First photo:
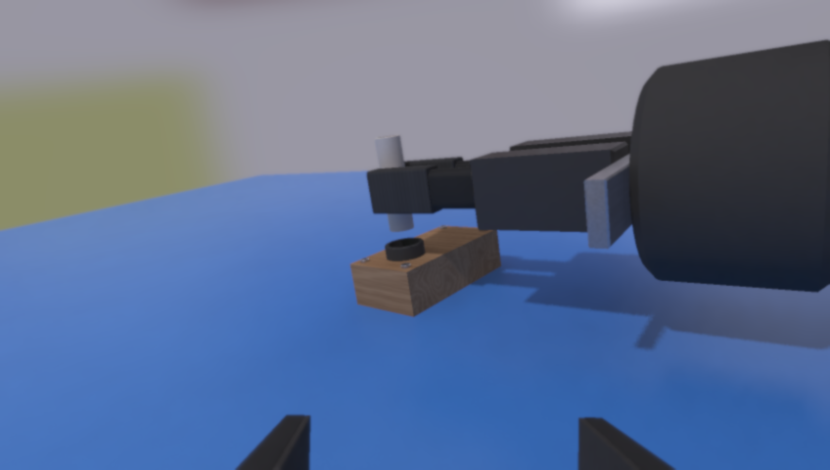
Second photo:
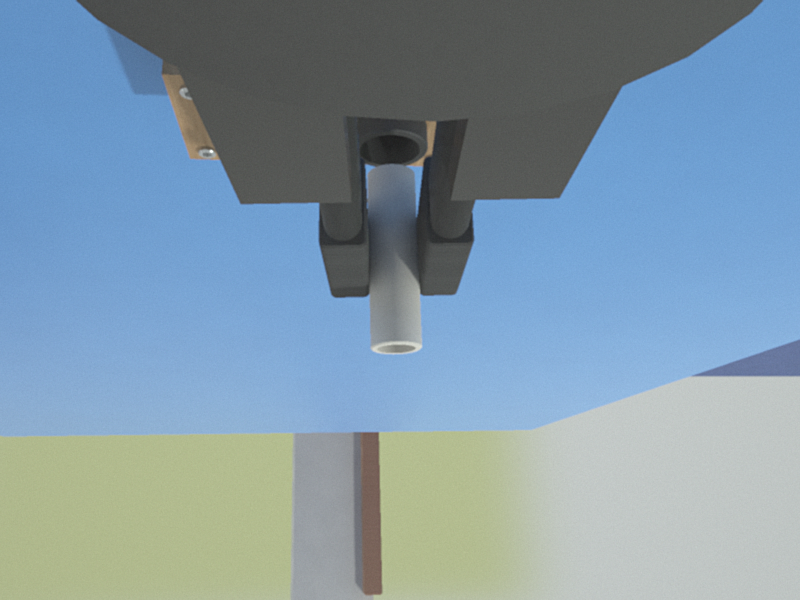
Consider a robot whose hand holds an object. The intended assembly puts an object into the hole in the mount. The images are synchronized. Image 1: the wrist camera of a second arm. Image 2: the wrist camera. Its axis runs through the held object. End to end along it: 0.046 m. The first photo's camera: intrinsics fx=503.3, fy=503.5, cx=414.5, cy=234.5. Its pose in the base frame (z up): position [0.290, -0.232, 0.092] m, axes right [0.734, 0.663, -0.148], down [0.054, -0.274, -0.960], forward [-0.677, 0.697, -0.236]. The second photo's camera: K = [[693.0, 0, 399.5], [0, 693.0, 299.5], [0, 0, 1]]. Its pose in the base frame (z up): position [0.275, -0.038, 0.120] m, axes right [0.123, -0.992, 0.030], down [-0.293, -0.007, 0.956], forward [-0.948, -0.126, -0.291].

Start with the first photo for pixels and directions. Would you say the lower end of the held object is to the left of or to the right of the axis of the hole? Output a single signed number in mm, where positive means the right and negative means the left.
0

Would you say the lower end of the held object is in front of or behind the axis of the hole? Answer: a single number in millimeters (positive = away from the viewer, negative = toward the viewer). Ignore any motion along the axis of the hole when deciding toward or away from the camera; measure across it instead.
0
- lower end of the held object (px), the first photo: (402, 228)
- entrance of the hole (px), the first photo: (403, 242)
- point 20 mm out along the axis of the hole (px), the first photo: (397, 204)
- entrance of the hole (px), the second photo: (389, 150)
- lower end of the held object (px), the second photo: (391, 175)
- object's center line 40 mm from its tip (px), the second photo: (395, 324)
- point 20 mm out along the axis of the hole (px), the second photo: (391, 220)
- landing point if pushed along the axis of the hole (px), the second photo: (390, 150)
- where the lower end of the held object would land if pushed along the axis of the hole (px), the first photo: (404, 242)
